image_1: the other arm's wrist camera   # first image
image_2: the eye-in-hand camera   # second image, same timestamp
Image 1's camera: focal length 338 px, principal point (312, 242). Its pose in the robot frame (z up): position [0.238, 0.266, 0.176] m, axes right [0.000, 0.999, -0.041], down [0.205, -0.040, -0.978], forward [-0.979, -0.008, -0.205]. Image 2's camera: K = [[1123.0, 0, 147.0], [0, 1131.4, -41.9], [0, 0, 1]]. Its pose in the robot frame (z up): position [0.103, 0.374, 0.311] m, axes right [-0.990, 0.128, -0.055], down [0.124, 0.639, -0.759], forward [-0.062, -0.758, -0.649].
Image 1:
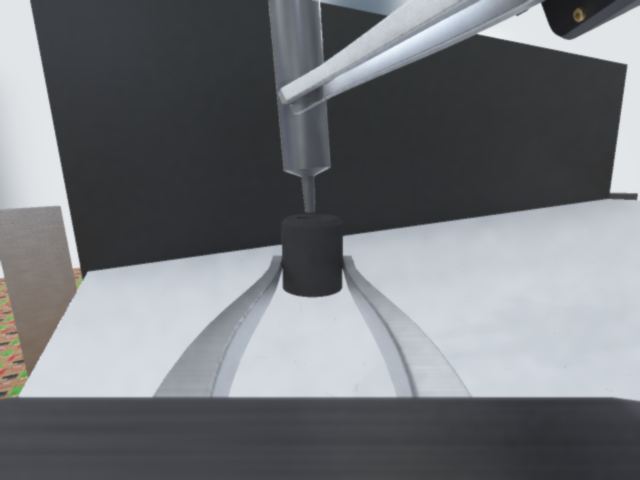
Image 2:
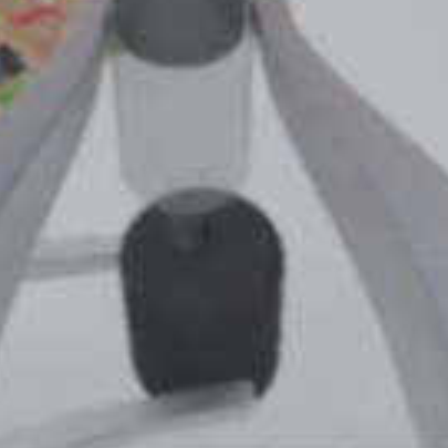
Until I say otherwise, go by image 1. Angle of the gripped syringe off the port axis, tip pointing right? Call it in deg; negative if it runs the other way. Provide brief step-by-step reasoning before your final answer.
Tip at (310, 212)
50 mm back along its center line: (300, 89)
If it were straight, that would be at (310, 88)
The difference has a component of 9.4 px left
At about 2.47 px/mm, that's 9.4 / 2.47 = 3.8 mm
Its rear end leans asin(3.8 / 50) = 4° that way, so its tip points right
Answer: 4

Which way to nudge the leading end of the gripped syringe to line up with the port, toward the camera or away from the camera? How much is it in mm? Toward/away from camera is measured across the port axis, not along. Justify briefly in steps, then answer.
Image 1: tip at (310, 212), port at (302, 217)
Image 2: tip at (187, 237), port at (191, 227)
Let g be the gap along the axis, d the offset away from image 1's camera, and s the offset to the right in image 1
s ≈ 3.4 mm
In image 1 it looks 2.4 mm out along the axis: 0.99 g + 0.14 d = 2.4
In image 2 it looks -0.8 mm across the axis (right is positive): 0.99 d + 0.13 s = -0.8
Solving: g = 2.6 mm, d = -1.3 mm
Answer: 1.3 mm away

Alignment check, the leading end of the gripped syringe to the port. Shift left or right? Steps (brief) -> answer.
Tip at (310, 212), port at (302, 217)
Gap along the axis ≈ 2.6 mm
Pushed straight in, it lands at (310, 218)
Its miss has a component of 7.8 px right
Scale that way ≈ 2.28 px/mm
Offset = 7.8 / 2.28 = 3.4 mm
Answer: Left

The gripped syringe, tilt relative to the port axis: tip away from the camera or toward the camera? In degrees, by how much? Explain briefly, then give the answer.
If it were straight, the gripped syringe would be seen about 83° from end-on
It's seen about 84° from end-on
Its rear end leans 84 - 83 = 1° away from the camera, so its tip points toward the camera
Answer: 1 deg toward
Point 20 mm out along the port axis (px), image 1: (302, 171)
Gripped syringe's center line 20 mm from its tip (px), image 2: (184, 153)
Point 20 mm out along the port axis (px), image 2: (188, 153)
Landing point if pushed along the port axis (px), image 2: (187, 246)
